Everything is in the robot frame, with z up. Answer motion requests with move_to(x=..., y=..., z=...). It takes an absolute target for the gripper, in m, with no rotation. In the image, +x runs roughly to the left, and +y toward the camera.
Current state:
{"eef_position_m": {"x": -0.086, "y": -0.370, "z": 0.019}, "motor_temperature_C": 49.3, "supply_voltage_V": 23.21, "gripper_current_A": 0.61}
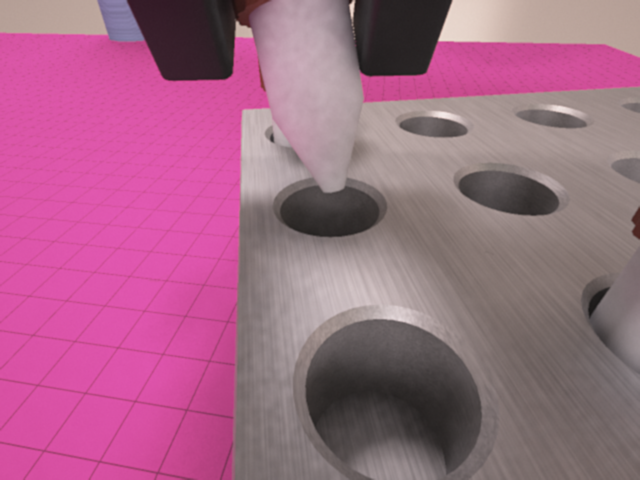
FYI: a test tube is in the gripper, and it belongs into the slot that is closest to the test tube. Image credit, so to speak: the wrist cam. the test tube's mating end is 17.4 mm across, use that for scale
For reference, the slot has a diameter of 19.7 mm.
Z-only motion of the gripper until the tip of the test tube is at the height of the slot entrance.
move_to(x=-0.086, y=-0.370, z=0.018)
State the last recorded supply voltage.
23.21 V
